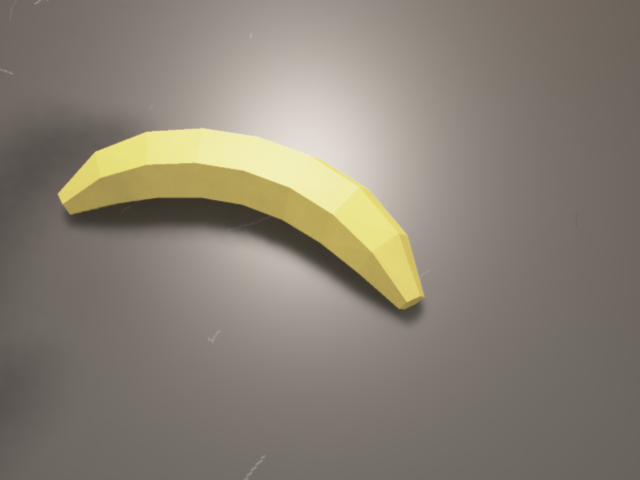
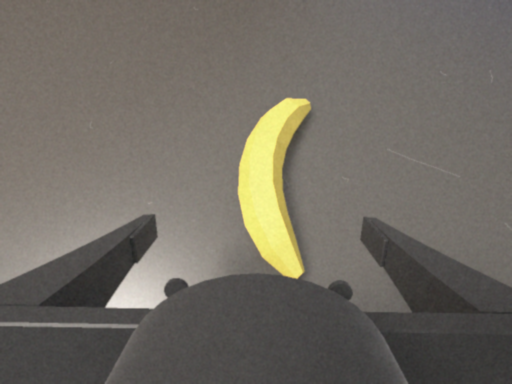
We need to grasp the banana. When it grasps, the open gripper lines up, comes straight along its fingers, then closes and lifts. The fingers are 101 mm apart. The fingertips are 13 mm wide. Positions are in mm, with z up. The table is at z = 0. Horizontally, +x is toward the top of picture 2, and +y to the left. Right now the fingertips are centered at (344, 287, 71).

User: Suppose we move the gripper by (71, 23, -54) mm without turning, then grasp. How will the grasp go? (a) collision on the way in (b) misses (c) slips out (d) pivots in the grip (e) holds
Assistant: e
